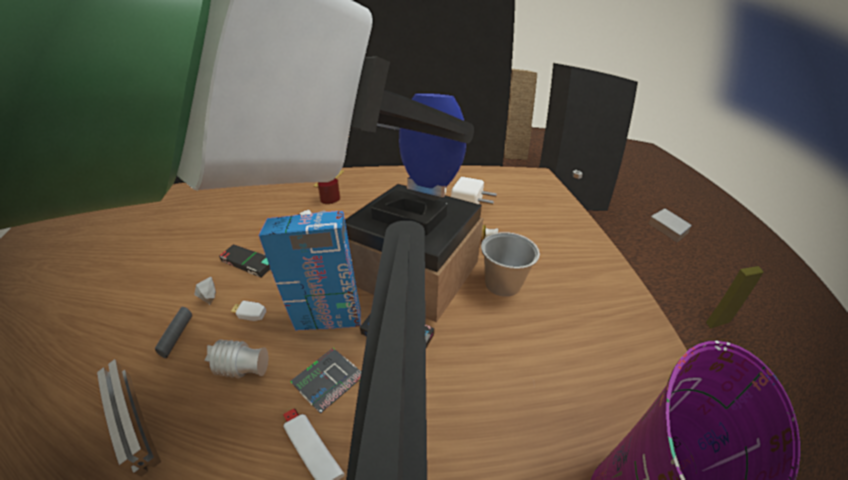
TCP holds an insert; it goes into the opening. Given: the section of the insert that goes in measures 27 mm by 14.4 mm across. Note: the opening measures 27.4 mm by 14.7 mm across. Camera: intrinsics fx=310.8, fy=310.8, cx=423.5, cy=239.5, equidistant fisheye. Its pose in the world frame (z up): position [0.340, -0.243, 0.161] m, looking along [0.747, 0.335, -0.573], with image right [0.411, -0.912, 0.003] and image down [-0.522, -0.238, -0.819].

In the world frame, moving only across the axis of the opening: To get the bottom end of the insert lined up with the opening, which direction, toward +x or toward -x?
-x
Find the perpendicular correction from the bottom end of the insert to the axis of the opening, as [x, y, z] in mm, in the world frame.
[-7.0, 11.0, 0.0]
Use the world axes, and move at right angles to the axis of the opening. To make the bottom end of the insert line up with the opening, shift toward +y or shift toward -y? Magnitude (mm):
+y, 11 mm
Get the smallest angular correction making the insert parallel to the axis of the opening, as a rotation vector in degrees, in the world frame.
[0, -5, 0]
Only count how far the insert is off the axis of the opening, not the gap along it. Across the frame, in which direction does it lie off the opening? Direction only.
right
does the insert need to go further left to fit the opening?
yes
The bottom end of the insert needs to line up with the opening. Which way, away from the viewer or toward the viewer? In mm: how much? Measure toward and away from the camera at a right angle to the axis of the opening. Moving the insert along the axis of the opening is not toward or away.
Toward, 2 mm
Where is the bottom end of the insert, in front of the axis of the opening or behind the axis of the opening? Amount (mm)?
Behind, 2 mm
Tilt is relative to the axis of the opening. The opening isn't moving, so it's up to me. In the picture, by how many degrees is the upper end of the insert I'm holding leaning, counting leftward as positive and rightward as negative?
-2°
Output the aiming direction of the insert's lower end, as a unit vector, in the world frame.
[-0.08, 0.01, -1.00]
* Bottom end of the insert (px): [428, 197]
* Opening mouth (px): [409, 204]
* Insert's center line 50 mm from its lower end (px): [432, 121]
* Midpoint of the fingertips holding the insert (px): [435, 127]
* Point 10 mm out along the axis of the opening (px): [408, 190]
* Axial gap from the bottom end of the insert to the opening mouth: 4 mm
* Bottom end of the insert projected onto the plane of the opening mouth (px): [428, 203]
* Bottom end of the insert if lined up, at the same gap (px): [409, 198]
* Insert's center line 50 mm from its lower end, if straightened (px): [429, 122]
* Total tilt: 5°
